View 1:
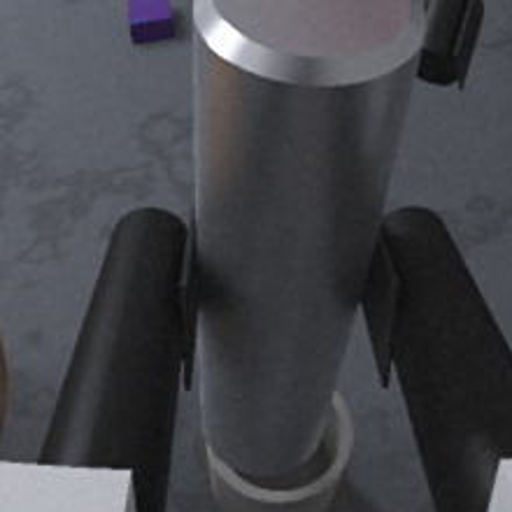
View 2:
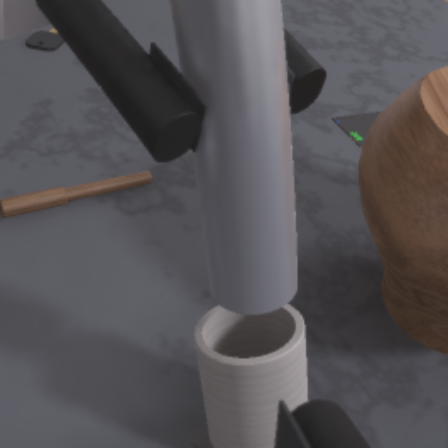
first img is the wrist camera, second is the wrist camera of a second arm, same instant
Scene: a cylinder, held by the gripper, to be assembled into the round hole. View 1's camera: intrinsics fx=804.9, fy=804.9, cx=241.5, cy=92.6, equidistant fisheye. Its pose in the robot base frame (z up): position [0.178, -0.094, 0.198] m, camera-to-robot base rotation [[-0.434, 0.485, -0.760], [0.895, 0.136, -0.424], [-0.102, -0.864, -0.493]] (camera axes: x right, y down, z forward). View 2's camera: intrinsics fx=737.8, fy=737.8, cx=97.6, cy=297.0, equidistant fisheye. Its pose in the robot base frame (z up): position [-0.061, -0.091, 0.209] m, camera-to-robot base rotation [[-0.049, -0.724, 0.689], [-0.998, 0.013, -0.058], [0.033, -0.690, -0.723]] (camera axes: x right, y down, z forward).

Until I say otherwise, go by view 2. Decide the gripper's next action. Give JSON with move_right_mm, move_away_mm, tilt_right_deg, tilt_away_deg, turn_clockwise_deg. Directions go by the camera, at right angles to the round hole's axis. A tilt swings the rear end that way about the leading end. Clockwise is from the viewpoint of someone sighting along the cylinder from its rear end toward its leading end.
{"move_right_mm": -2.8, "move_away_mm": -3.6, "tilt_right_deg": -1, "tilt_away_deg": 5, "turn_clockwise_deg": 0}
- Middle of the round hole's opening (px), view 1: (280, 432)
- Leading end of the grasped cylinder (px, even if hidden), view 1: (262, 423)
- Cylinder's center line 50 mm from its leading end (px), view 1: (277, 301)
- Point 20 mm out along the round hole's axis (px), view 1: (284, 403)
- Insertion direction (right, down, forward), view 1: [0.00, 0.67, 0.74]
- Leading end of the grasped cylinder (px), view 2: (254, 290)
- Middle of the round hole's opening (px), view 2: (248, 328)
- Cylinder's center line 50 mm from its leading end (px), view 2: (241, 141)
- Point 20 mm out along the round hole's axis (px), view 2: (242, 272)
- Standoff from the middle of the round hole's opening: 10.8 mm
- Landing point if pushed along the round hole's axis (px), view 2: (257, 320)
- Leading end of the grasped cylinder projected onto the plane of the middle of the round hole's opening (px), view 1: (261, 438)
